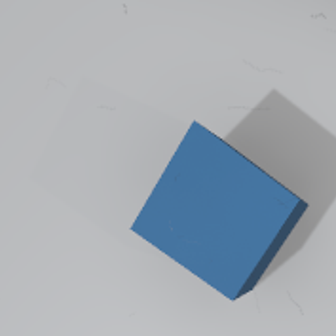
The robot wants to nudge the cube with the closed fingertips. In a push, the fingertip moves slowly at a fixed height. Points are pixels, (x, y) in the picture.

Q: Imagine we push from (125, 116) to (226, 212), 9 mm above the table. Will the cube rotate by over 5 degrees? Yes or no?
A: No
